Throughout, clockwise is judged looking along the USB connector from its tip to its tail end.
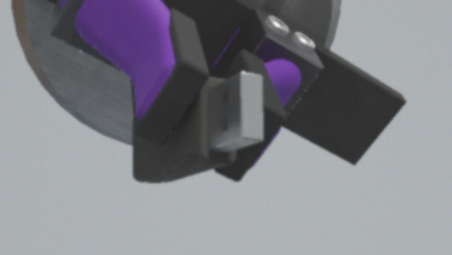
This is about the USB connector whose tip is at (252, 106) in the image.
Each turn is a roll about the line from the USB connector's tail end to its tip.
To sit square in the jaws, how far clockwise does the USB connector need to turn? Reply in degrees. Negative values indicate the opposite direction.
20
